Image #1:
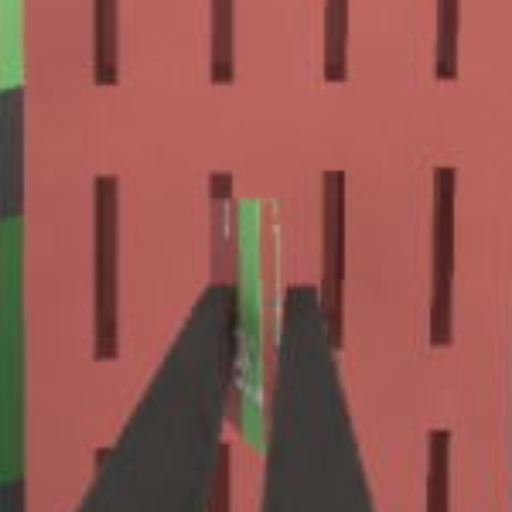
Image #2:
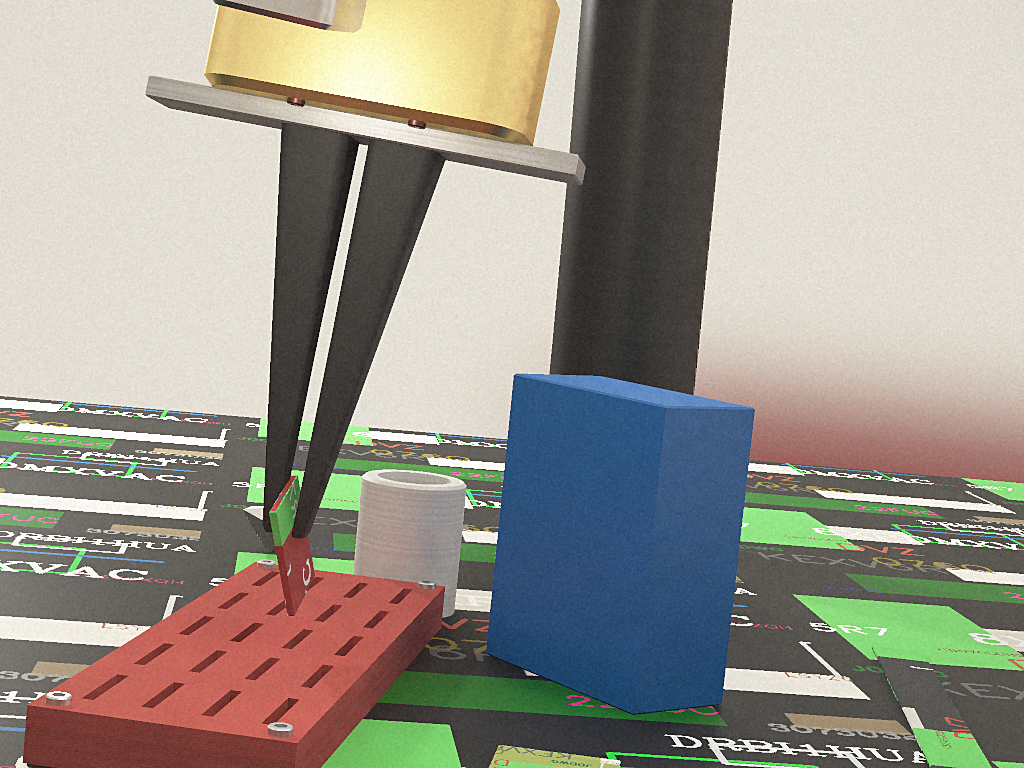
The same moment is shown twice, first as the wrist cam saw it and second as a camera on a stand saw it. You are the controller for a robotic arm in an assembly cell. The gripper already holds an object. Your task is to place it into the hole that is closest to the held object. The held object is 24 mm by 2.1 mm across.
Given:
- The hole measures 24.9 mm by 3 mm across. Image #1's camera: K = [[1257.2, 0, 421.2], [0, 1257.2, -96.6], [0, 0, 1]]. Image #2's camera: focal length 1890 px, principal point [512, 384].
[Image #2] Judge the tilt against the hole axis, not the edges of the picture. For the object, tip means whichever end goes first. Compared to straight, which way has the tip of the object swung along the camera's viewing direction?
Away from the camera
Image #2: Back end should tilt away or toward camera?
away
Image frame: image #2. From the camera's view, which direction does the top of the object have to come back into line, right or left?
Right
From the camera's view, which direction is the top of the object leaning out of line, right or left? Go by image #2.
Left
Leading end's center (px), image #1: [219, 299]
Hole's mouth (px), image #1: [220, 264]
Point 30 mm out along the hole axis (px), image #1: [215, 364]
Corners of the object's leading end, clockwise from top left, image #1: [209, 199], [226, 199], [229, 402], [211, 404]
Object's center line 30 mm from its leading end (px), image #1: [265, 322]
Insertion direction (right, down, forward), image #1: [-0.14, -0.08, 0.99]
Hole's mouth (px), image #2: [298, 638]
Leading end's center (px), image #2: [301, 595]
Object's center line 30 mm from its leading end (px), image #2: [284, 499]
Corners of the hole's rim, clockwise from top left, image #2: [281, 647], [303, 629], [313, 630], [291, 649]
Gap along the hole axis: 12.5 mm
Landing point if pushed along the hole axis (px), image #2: [297, 639]
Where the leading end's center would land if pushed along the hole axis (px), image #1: [220, 263]
